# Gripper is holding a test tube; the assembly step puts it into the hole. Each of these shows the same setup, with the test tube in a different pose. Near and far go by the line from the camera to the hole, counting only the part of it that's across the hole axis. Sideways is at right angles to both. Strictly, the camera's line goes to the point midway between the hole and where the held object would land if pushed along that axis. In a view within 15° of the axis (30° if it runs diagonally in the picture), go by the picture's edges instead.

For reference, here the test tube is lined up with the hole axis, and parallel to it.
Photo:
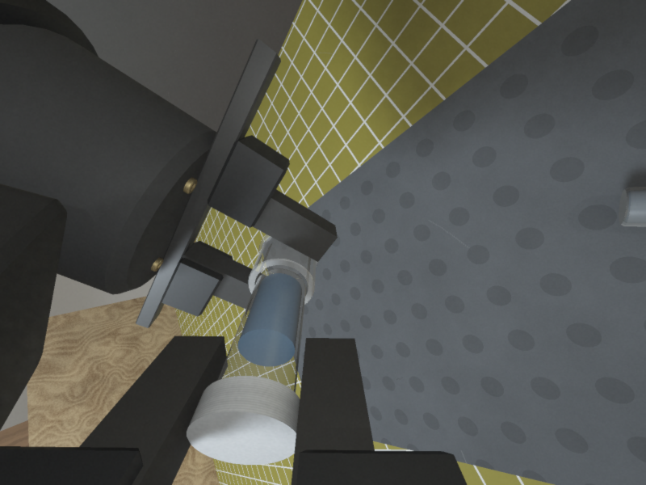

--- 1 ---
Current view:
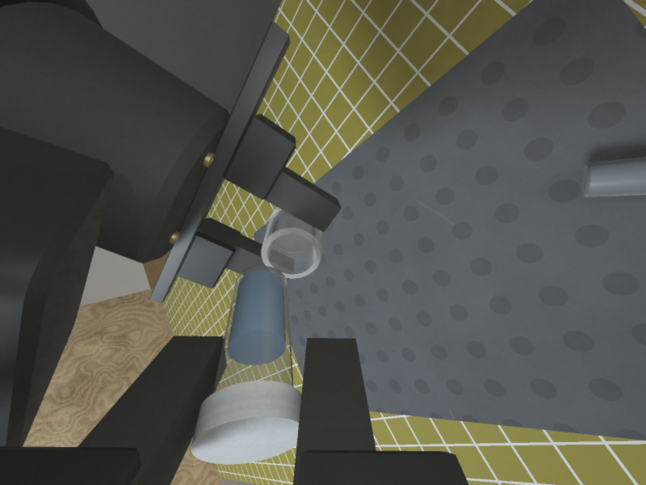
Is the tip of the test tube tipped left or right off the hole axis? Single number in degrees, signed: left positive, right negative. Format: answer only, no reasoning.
7

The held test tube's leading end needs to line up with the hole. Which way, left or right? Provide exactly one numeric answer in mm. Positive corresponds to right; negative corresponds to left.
9

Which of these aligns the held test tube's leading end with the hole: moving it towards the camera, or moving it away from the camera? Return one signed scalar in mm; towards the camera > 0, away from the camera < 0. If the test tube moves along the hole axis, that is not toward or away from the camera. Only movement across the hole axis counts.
6

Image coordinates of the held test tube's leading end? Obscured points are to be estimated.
(261,283)

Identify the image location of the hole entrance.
(291,255)

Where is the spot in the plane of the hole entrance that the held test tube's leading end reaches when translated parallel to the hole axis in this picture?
(266,262)

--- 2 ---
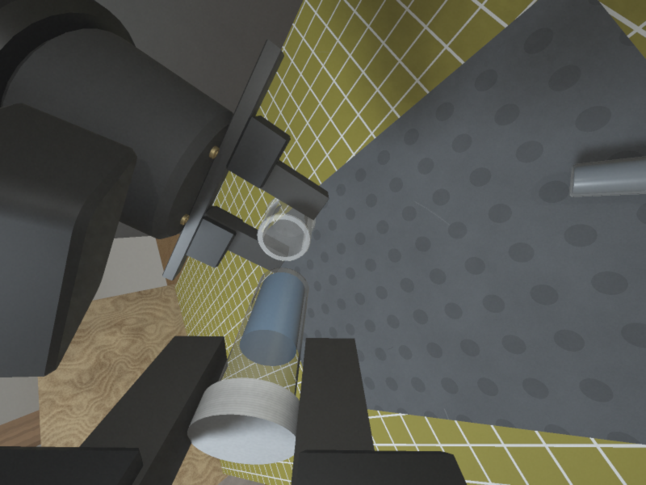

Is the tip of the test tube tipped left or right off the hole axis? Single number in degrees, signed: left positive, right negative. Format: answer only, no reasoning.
-1

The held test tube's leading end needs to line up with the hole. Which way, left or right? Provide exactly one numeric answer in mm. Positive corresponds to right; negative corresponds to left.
-5

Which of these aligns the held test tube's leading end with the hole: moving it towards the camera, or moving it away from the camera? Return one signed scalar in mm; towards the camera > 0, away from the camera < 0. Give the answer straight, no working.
4

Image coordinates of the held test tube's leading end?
(284,286)

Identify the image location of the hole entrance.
(284,238)

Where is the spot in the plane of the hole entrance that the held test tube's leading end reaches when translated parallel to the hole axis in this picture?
(293,248)

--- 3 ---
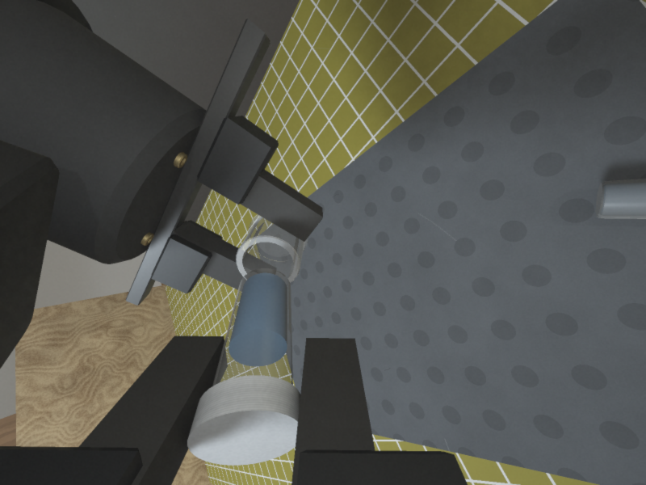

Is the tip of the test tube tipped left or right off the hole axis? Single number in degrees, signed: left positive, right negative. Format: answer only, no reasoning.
8

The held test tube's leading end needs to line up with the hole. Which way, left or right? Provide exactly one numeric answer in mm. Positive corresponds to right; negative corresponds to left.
-2

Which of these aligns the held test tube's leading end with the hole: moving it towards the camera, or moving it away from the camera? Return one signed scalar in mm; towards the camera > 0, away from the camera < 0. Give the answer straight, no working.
5

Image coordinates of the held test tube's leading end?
(265,287)

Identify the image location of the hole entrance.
(268,264)

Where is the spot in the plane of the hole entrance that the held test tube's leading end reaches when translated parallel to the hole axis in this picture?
(269,275)

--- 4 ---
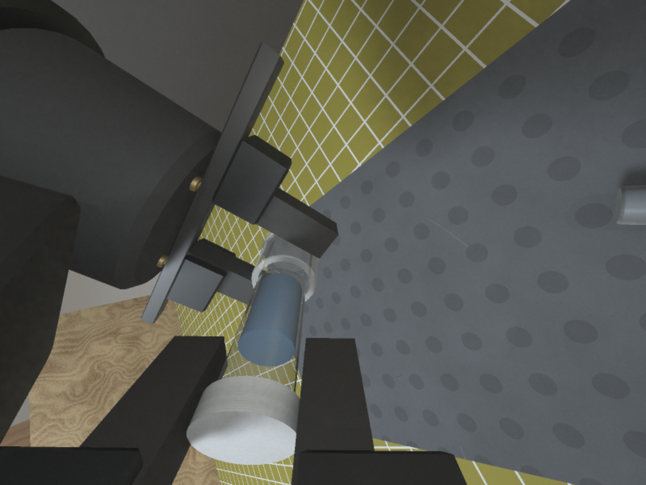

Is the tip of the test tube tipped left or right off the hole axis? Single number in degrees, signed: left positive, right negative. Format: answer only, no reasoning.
0

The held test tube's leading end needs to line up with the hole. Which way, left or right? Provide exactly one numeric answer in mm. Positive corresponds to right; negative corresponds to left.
1

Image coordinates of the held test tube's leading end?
(281,287)

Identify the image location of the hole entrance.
(284,283)

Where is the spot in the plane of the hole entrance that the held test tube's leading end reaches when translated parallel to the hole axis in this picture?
(282,282)

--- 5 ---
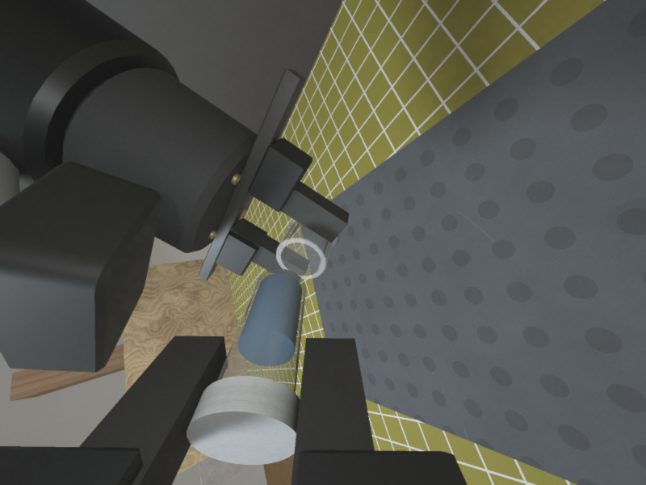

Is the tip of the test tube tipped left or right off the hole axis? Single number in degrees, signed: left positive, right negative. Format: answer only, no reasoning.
8

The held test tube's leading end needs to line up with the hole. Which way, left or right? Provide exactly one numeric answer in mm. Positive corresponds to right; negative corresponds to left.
2

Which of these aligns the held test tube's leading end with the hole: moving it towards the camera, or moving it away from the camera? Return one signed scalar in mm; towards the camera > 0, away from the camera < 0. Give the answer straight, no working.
-6

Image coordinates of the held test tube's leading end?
(281,287)

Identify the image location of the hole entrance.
(300,259)

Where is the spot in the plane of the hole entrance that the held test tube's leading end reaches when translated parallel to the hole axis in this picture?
(300,248)

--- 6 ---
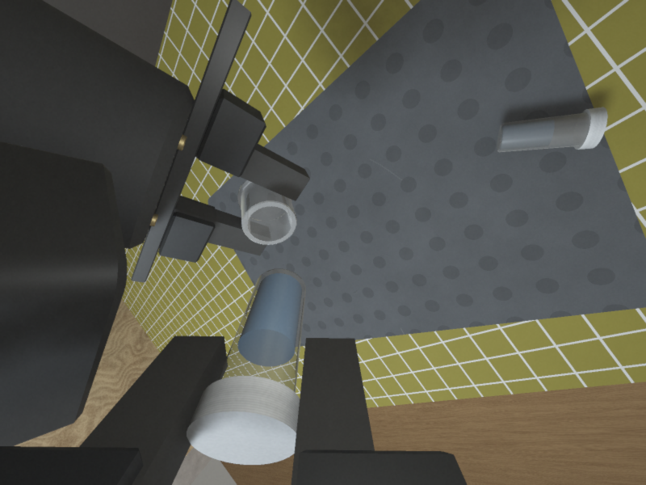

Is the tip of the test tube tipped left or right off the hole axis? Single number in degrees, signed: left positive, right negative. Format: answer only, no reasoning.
-15

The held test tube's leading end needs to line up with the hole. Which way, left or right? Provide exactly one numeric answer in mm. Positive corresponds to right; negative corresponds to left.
0

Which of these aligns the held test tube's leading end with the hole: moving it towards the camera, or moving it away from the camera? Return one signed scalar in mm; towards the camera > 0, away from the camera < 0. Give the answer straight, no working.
5

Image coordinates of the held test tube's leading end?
(281,287)

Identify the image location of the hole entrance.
(270,224)

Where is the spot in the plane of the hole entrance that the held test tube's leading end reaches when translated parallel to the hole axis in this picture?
(271,233)

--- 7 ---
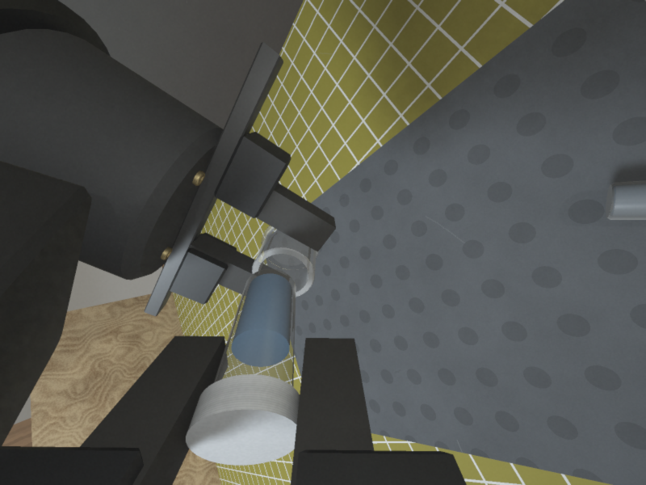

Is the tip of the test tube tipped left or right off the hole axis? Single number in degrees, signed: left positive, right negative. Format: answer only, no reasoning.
5

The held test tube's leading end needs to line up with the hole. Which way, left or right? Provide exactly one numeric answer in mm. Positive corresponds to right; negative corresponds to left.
3

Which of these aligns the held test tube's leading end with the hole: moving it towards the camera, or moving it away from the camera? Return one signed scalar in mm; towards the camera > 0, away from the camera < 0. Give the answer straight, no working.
2

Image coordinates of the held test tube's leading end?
(271,287)

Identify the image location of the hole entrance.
(283,275)

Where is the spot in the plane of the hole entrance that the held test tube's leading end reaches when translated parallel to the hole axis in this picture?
(274,276)
